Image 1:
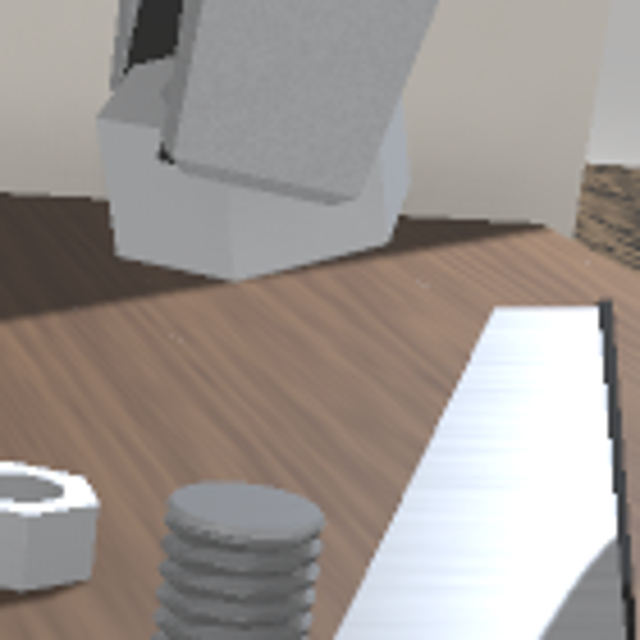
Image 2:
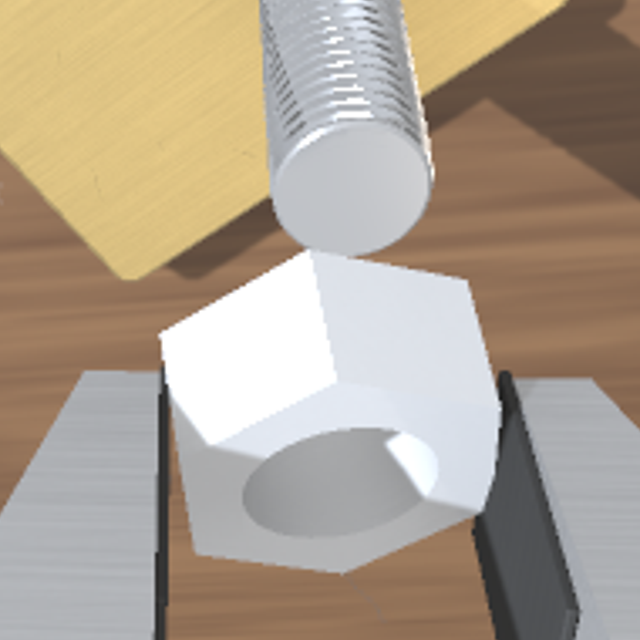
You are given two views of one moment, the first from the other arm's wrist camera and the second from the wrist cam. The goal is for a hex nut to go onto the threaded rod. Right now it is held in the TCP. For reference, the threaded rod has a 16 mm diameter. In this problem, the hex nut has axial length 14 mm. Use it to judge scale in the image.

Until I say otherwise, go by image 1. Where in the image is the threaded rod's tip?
(246, 504)
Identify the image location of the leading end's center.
(266, 221)
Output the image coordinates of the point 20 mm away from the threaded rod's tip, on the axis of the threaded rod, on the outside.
(270, 302)
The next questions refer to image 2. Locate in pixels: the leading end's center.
(313, 357)
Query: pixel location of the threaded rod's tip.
(352, 192)
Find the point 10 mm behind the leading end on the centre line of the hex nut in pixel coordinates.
(332, 450)
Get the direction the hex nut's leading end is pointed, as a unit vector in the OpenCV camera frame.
[-0.05, -0.86, 0.51]
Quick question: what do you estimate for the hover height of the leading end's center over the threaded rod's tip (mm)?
27
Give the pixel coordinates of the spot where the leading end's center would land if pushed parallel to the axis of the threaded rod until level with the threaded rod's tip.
(299, 195)
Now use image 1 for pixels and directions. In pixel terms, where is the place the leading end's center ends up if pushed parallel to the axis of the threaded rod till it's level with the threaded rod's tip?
(234, 488)
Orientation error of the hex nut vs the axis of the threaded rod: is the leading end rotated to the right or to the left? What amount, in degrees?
13° right
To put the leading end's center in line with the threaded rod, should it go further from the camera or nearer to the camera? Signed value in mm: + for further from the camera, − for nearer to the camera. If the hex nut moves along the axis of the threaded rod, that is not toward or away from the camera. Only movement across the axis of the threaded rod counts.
-5
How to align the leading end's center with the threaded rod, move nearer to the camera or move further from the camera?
nearer
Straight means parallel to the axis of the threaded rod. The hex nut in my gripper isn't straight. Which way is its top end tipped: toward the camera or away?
Toward the camera.
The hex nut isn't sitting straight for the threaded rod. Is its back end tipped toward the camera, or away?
Toward
